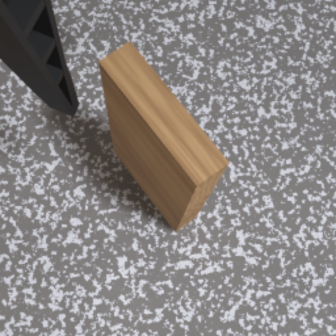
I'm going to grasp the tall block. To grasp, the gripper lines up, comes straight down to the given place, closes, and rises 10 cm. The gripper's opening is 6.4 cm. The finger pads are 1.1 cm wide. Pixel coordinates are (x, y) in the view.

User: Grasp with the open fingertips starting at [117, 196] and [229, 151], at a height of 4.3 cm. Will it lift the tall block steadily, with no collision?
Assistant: Yes
